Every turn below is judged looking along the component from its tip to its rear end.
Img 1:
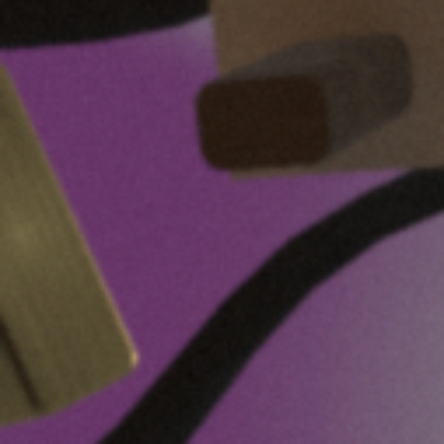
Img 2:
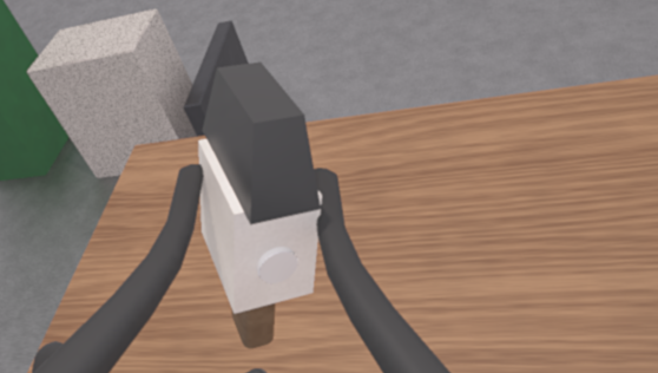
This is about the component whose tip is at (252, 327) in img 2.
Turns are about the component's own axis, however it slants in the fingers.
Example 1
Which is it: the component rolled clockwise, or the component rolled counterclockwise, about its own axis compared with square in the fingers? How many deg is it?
21 deg clockwise
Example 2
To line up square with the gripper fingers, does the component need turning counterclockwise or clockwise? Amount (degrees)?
21 deg counterclockwise
